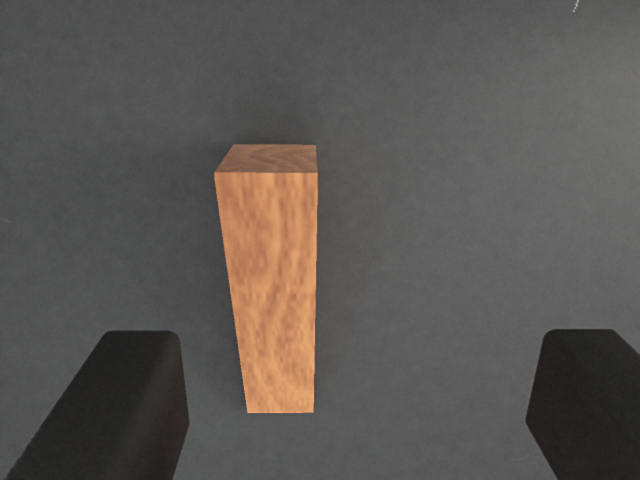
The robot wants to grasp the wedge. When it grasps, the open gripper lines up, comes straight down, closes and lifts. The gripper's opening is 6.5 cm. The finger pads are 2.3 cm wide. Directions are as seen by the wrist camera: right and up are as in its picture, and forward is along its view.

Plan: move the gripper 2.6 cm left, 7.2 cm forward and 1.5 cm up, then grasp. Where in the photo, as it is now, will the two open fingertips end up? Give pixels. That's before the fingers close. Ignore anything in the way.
[167, 272] and [362, 272]

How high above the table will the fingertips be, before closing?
1.2 cm

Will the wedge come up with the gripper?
Yes
